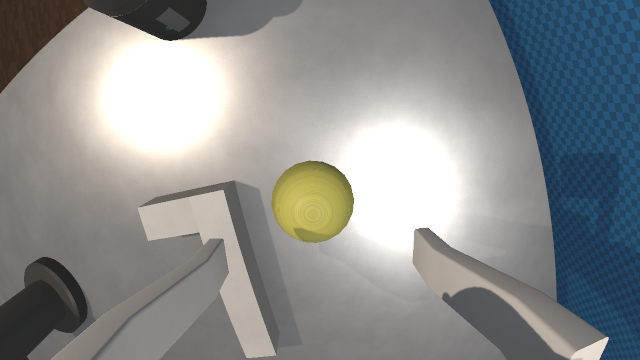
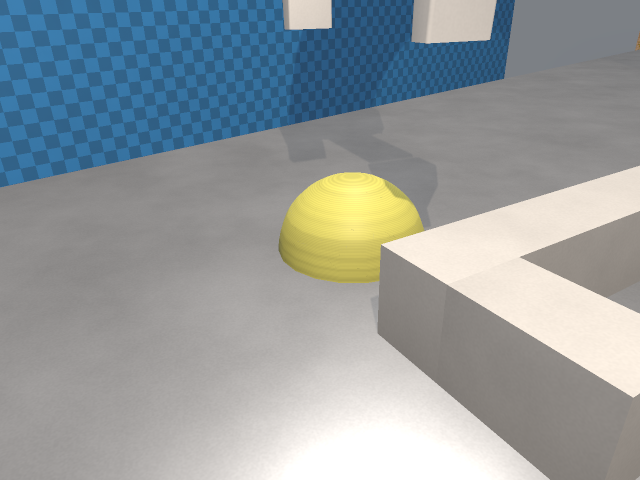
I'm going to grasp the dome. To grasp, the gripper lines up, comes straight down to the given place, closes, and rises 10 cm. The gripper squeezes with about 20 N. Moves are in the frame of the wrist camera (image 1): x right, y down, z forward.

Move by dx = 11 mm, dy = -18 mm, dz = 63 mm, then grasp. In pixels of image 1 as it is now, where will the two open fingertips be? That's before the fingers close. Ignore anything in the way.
(264, 211) and (403, 204)

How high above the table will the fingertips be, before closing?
20 mm

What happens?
It slips out of the fingers as they lift.
